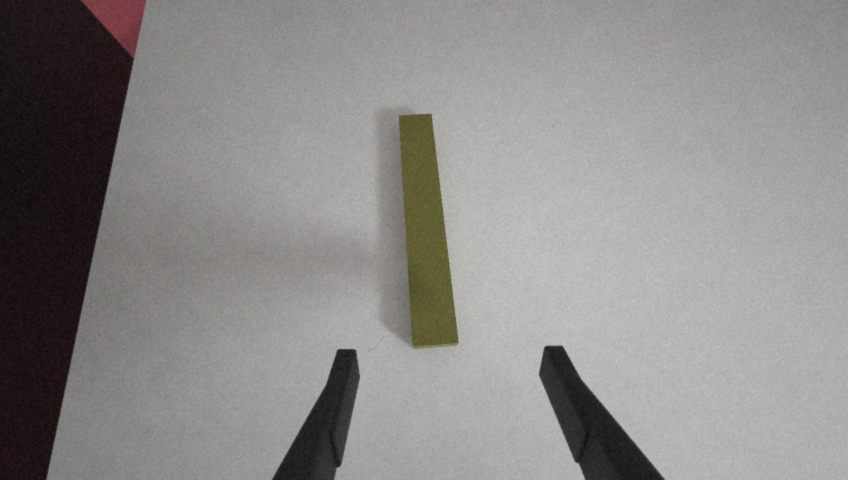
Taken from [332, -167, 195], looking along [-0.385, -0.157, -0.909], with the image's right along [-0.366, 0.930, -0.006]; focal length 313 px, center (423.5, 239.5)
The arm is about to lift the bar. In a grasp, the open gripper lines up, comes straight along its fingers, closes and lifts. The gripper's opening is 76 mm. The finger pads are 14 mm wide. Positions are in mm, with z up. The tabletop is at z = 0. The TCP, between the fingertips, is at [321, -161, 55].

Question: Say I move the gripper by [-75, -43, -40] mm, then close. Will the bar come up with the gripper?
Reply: Yes
